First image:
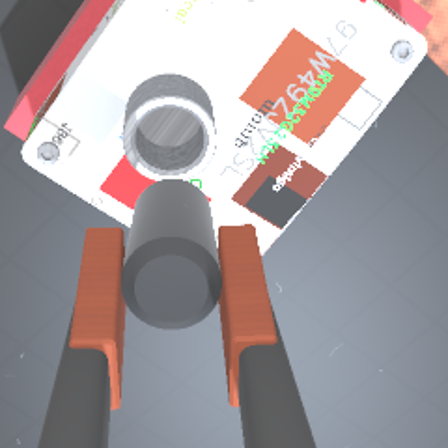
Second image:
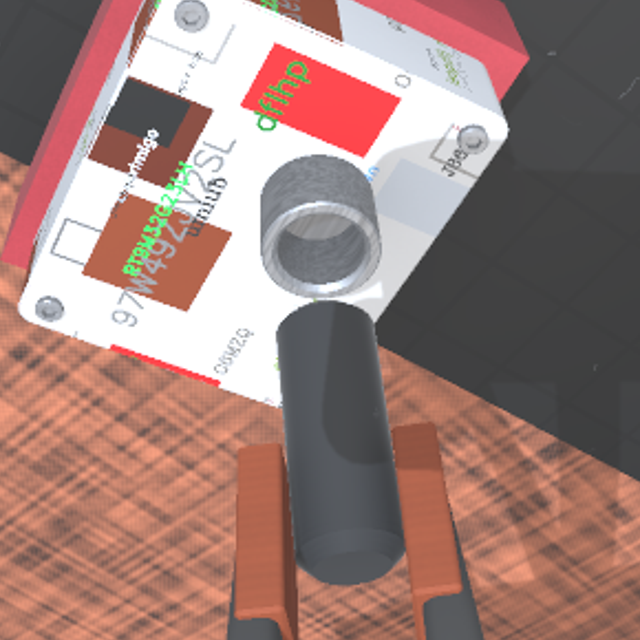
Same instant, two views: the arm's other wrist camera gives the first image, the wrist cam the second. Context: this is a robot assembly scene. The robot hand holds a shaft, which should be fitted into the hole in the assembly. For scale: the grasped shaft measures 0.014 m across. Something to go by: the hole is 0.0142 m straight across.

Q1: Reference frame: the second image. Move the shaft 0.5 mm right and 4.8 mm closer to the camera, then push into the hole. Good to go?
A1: Not yet. That move goes the wrong way. Tilt the shaft's back end 12° closer to the camera, pivoting on its tip. Move the shaft 0.5 mm right and 4.8 mm farther from the camera. Then slide it straight in.
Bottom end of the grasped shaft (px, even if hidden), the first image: (172, 213)
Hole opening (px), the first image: (169, 141)
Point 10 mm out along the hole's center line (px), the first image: (170, 161)
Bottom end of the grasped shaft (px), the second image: (323, 321)
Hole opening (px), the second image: (321, 253)
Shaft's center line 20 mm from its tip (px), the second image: (338, 440)
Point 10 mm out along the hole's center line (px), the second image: (325, 292)
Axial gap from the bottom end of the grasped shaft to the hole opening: 22.4 mm
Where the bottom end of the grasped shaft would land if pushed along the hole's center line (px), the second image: (316, 229)
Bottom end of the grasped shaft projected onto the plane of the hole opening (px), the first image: (171, 162)
